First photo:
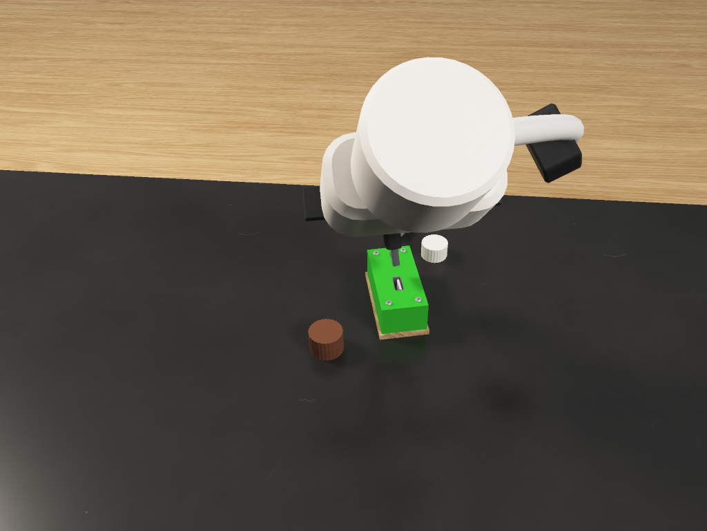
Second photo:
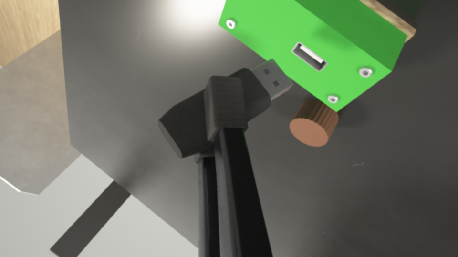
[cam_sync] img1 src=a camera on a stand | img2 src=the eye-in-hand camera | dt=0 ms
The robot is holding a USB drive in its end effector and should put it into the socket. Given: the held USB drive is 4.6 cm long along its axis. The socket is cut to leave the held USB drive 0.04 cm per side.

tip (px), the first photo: (395, 263)
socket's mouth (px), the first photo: (397, 283)
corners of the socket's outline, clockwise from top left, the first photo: (392, 277), (400, 276), (403, 289), (395, 290)
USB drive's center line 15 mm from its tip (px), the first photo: (392, 241)
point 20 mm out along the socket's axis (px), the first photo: (398, 259)
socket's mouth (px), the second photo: (309, 57)
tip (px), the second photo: (280, 73)
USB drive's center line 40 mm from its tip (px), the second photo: (186, 130)
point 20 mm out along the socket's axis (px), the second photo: (285, 91)
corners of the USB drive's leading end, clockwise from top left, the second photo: (272, 57), (294, 83), (288, 89), (268, 64)
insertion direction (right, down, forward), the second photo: [0.54, -0.70, 0.47]
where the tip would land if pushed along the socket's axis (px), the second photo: (297, 51)
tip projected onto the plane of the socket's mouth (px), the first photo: (394, 279)

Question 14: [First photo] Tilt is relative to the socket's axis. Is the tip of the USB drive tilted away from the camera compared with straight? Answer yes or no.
no

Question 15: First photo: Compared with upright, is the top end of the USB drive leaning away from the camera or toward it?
away

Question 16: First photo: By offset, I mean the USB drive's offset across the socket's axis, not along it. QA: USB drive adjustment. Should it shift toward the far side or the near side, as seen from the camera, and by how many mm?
Near side, 4.4 mm

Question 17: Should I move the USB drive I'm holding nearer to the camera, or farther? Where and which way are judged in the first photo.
I should move it nearer.

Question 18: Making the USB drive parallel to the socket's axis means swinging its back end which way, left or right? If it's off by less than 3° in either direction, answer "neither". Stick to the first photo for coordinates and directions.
right

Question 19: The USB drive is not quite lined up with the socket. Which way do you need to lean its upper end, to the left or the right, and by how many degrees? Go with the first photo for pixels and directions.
To the right, 7.5°
